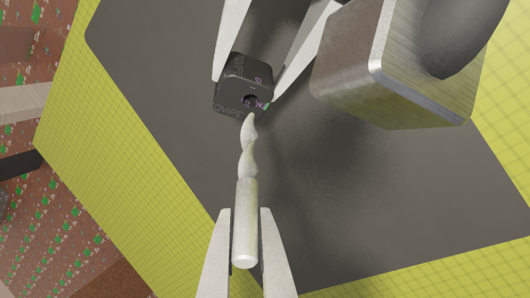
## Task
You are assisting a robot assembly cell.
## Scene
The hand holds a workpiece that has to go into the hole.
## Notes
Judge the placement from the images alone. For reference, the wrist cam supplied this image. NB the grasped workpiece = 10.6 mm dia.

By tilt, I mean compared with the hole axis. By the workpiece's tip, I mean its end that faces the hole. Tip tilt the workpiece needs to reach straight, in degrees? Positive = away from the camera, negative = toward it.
-6.0°

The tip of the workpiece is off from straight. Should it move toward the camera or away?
toward

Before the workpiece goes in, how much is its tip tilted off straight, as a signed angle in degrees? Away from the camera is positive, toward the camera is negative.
+6.0°

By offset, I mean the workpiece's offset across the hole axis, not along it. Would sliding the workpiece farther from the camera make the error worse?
No

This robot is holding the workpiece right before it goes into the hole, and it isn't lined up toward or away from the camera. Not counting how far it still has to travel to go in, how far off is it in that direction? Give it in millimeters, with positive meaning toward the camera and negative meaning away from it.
+8.1 mm
